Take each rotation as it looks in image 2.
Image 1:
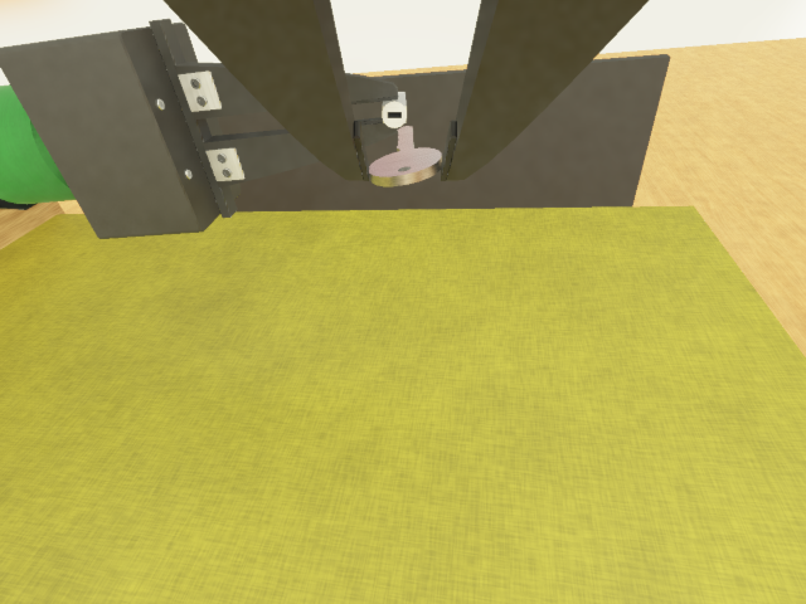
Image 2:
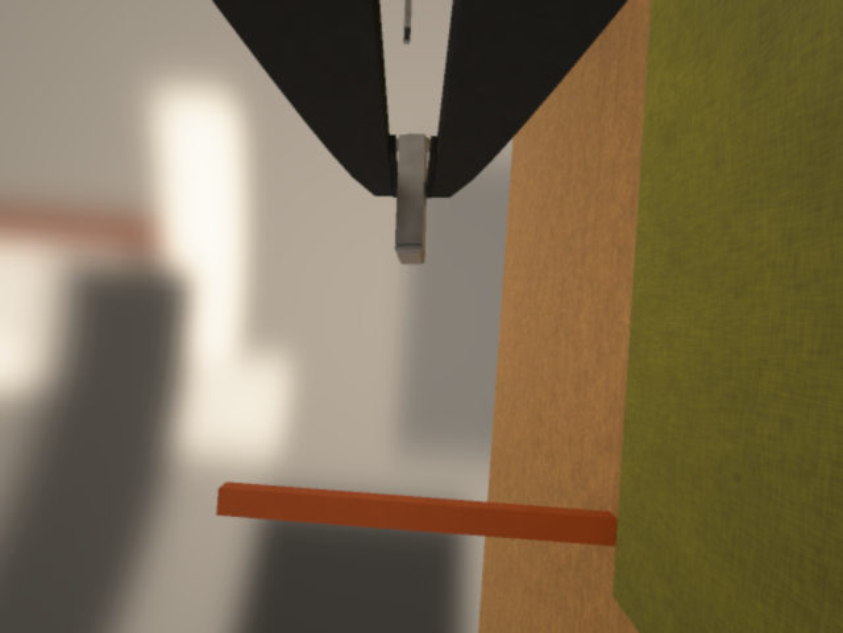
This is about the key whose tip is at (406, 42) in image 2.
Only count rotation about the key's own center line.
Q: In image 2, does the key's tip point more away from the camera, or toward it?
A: Toward
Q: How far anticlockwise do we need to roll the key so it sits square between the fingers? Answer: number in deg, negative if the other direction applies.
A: 11
